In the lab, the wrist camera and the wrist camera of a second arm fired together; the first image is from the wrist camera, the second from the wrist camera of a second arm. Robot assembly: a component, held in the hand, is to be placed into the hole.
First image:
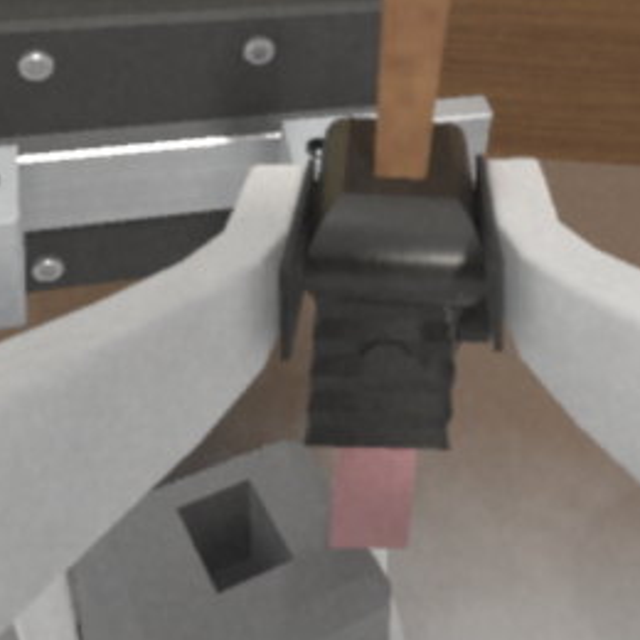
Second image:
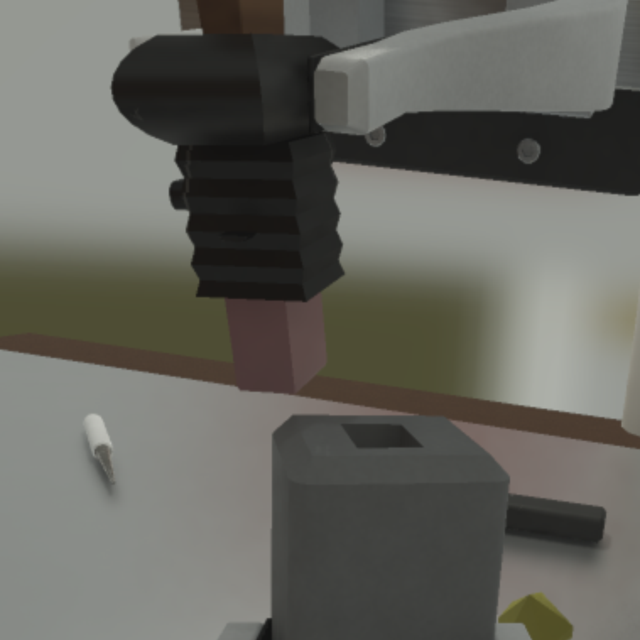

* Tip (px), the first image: (369, 511)
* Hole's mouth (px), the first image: (234, 533)
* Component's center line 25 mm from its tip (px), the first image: (389, 277)
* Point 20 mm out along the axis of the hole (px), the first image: (229, 377)
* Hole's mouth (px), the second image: (380, 435)
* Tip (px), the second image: (284, 377)
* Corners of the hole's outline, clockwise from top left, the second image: (340, 423), (401, 424), (424, 447), (356, 448)
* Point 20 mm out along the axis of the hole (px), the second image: (388, 263)
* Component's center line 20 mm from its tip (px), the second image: (265, 209)
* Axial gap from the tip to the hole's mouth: 5.2 mm
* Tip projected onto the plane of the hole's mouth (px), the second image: (283, 418)
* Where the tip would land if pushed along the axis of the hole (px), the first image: (368, 550)
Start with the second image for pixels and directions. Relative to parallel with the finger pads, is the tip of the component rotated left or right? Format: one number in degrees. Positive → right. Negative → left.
5.2
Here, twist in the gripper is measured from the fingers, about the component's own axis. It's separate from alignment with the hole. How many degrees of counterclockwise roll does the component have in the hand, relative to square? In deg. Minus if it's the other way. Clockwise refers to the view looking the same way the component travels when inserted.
0.7
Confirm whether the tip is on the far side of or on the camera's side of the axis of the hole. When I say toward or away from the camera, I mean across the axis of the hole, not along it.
Far side
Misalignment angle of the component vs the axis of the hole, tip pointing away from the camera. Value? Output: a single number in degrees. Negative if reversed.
9.5
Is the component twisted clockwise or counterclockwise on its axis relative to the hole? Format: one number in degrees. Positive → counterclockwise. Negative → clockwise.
-28.3
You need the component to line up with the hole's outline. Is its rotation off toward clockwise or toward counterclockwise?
It's off toward clockwise.
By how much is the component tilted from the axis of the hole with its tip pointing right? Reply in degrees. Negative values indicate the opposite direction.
6.2
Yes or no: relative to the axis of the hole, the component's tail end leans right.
No
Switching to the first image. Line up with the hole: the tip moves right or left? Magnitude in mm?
13.1 mm left
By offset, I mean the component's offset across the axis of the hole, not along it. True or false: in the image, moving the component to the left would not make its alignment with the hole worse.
True
